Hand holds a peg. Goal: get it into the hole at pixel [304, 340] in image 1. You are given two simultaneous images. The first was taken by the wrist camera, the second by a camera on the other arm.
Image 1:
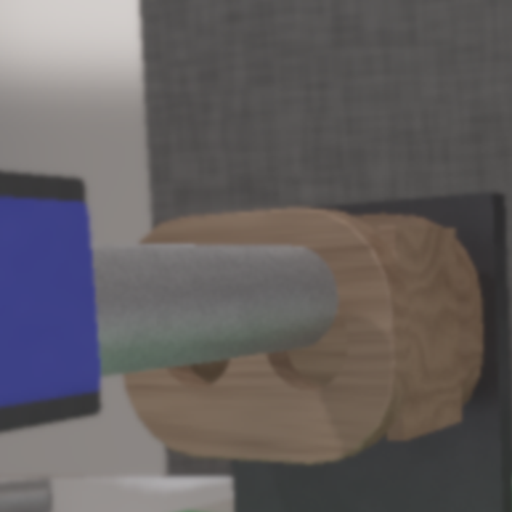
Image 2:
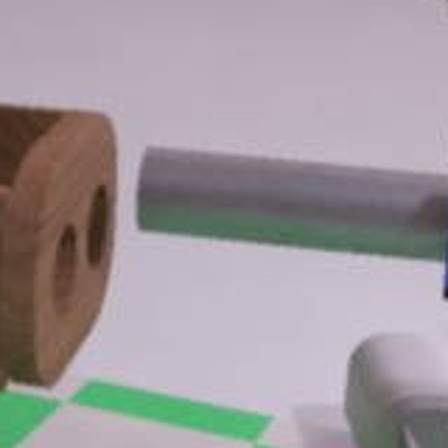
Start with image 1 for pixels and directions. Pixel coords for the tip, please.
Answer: (294, 297)
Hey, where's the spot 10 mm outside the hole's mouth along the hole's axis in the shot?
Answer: (268, 345)
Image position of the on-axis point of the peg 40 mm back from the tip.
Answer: (105, 309)
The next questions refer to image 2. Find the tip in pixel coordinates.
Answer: (144, 188)
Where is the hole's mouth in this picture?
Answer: (97, 227)
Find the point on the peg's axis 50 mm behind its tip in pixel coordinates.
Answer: (417, 216)
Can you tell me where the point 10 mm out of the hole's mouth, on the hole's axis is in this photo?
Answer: (150, 233)
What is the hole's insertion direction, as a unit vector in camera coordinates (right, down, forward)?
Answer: [-0.96, -0.09, 0.25]
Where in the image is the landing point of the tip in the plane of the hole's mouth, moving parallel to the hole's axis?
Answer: (103, 184)
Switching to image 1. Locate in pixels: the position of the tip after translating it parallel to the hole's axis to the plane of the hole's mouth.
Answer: (321, 295)
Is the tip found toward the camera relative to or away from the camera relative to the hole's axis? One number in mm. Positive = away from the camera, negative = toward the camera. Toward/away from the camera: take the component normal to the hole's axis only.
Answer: -4.1
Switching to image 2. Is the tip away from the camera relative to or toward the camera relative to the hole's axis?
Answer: away
